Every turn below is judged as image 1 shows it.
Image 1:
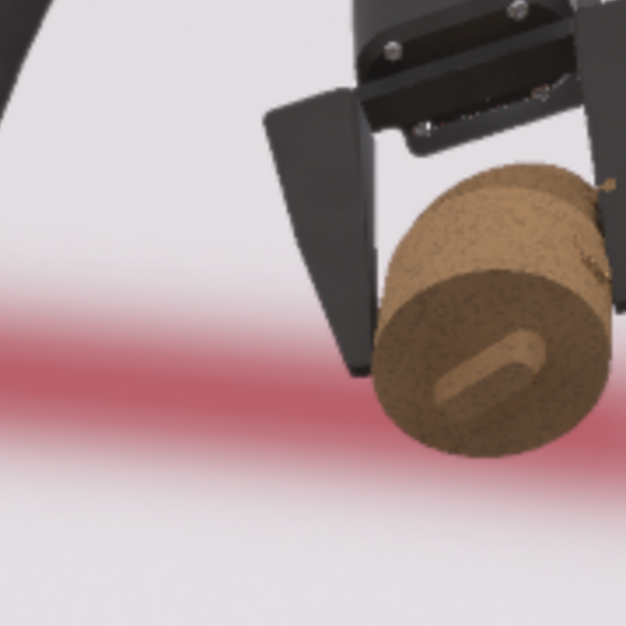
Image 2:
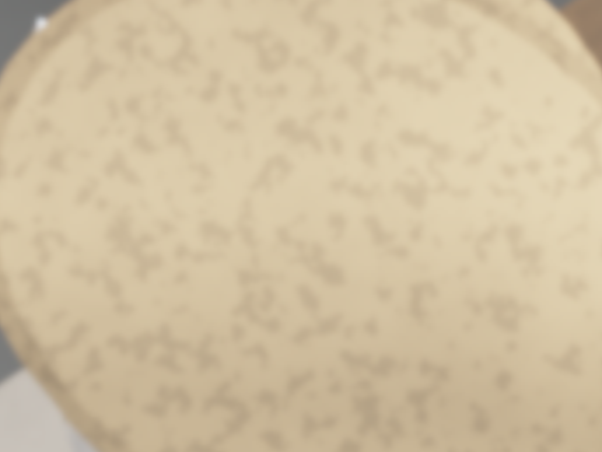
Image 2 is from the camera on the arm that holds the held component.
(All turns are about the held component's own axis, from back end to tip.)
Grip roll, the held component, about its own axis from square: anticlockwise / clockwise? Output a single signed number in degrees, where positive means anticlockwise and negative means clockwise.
23
